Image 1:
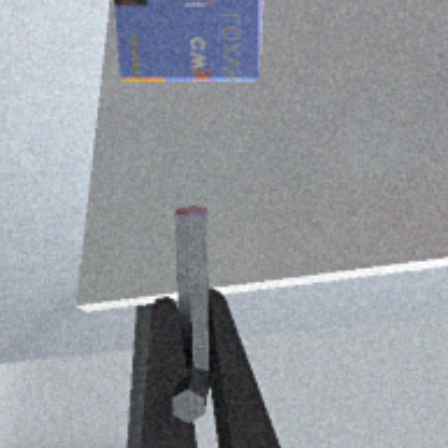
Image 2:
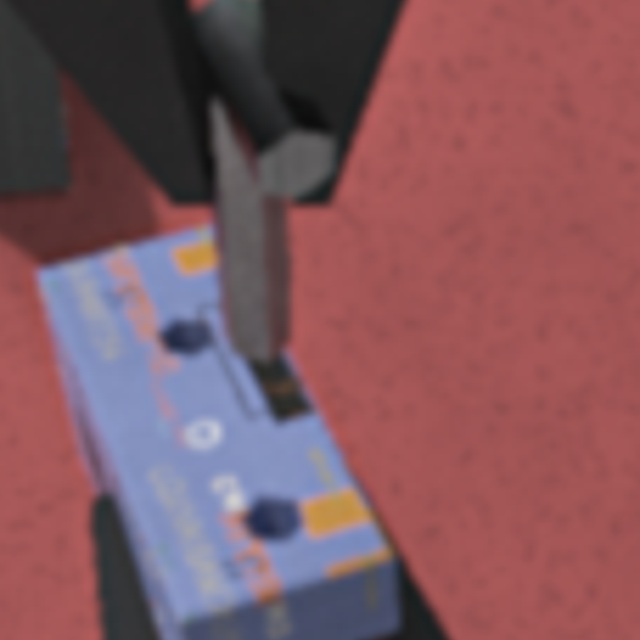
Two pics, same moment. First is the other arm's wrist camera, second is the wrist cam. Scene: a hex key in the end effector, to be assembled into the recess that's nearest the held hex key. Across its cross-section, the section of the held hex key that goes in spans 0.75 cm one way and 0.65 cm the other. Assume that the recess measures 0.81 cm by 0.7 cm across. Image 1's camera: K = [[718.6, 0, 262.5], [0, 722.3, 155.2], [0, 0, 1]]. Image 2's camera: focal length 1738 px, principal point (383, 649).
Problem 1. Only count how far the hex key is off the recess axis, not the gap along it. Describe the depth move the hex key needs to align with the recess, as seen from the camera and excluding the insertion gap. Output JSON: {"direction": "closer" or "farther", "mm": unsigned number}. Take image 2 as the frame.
{"direction": "farther", "mm": 2.7}
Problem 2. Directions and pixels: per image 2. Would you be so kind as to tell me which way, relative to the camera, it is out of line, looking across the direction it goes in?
Toward the camera
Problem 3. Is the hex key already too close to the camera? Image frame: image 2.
Yes
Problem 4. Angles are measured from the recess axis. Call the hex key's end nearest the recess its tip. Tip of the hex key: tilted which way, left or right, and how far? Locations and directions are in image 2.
2° to the left
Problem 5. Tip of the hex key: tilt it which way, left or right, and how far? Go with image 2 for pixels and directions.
2° to the right
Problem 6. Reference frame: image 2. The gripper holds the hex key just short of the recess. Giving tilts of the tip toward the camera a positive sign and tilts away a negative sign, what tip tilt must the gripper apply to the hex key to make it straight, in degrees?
+11°
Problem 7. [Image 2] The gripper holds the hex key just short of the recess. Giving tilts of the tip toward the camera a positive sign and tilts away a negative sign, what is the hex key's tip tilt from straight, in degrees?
-11°
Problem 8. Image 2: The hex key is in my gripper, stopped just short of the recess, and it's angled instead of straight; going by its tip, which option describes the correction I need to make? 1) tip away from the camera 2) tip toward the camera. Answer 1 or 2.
2
